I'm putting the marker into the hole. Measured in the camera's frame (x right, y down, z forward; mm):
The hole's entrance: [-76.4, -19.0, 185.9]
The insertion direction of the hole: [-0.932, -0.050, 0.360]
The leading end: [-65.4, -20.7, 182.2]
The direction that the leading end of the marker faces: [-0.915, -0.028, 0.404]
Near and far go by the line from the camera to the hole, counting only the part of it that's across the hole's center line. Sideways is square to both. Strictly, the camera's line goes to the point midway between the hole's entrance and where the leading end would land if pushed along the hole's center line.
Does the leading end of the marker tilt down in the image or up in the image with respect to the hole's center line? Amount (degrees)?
down, 1°
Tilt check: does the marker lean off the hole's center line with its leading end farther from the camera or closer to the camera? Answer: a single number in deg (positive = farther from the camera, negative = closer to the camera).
+3
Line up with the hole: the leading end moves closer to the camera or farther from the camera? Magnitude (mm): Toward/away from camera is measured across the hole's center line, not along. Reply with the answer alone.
closer, 1 mm
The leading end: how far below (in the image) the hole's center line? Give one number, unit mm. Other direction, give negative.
-2
